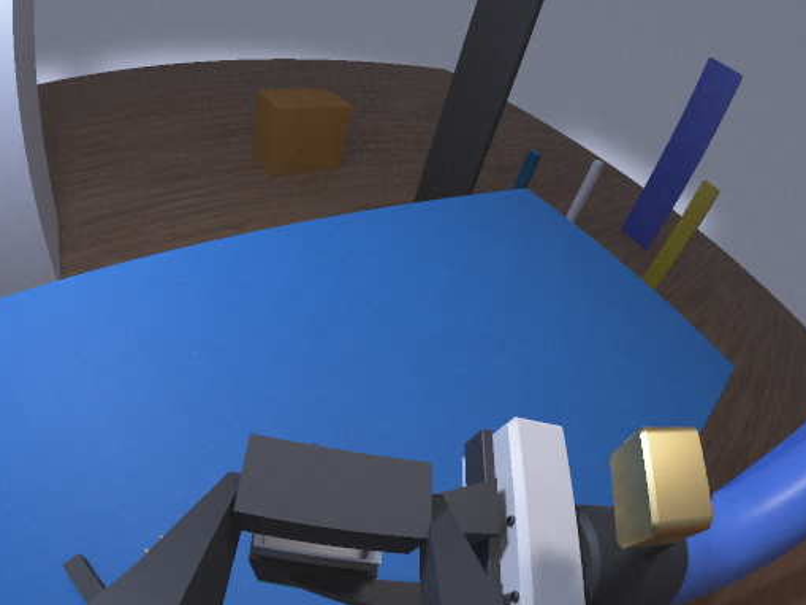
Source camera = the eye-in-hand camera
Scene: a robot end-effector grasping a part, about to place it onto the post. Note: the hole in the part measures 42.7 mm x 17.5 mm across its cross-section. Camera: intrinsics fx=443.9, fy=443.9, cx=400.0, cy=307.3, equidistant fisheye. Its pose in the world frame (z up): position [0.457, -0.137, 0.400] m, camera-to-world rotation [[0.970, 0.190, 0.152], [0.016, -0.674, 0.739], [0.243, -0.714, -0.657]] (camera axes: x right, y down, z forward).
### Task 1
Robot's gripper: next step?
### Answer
It's lined up and straight, so guide it straight on.

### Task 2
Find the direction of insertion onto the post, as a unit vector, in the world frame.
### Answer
[0.00, 0.09, -1.00]

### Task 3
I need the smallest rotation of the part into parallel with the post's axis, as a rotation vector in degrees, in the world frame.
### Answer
[0, 0, 0]
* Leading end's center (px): (328, 511)
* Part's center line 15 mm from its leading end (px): (335, 495)
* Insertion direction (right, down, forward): [-0.24, 0.65, 0.72]
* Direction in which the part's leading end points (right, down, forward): [-0.24, 0.65, 0.72]

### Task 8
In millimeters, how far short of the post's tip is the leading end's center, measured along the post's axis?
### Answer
Can't tell exactly when looking along the axis: probably 22 to 38 mm. A side view would help.
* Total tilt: 0.1°
